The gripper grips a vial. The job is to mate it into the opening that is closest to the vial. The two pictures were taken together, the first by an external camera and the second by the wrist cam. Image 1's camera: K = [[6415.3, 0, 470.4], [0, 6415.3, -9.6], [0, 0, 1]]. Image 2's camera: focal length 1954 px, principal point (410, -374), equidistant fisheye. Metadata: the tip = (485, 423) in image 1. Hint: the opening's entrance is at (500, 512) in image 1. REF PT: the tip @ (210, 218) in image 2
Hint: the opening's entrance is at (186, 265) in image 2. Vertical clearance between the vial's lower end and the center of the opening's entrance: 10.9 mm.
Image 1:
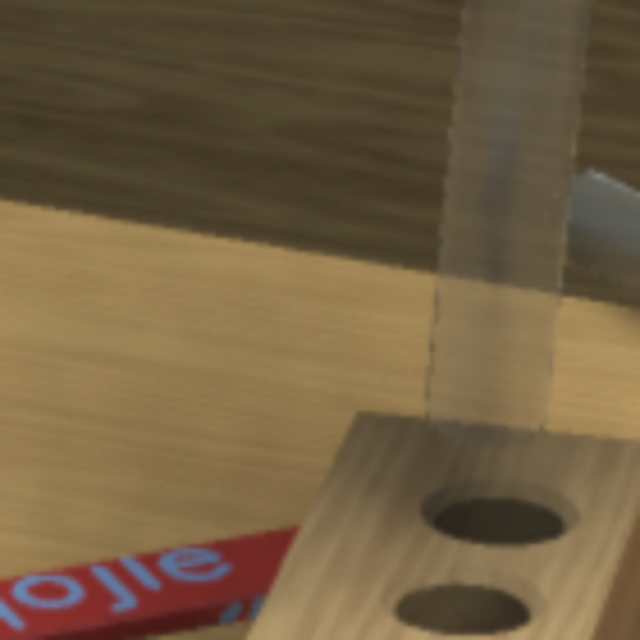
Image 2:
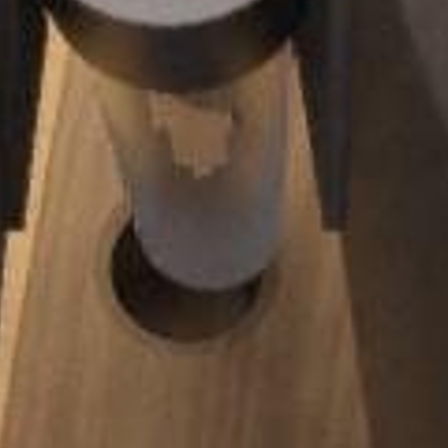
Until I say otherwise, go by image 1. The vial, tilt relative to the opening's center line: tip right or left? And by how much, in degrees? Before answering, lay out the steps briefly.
Tip at (485, 423)
30 mm back along its center line: (512, 153)
If it were straight, that would be at (496, 148)
The difference has a component of 15.9 px right
At about 10.01 px/mm, that's 15.9 / 10.01 = 1.6 mm
Its back end leans asin(1.6 / 30) = 3° that way, so its tip points left
Final answer: 3° left
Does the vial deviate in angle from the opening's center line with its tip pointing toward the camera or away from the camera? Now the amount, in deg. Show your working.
If it were straight, the vial would be seen about 66° from end-on
It's seen about 64° from end-on
Its back end leans 66 - 64 = 2° toward the camera, so its tip points away from the camera
Final answer: 2° away
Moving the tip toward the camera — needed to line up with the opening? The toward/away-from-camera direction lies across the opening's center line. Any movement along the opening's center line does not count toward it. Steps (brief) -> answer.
Tip at (485, 423), opening at (500, 512)
Gap along the axis ≈ 10.9 mm
Pushed straight in, it lands at (481, 520)
Its miss has a component of 8.9 px toward the camera
Scale that way ≈ 4.09 px/mm
Offset = 8.9 / 4.09 = 2.2 mm
Final answer: No
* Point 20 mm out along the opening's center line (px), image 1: (507, 332)
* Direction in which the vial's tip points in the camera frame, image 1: [-0.09, 0.92, 0.37]
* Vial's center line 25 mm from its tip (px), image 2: (200, 139)
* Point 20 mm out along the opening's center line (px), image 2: (189, 223)
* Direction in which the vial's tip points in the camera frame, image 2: [-0.07, 0.51, 0.86]
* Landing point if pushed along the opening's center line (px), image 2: (208, 242)
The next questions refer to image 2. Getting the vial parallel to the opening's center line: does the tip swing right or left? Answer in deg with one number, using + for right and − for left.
-3
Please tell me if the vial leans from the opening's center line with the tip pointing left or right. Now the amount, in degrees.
3° right
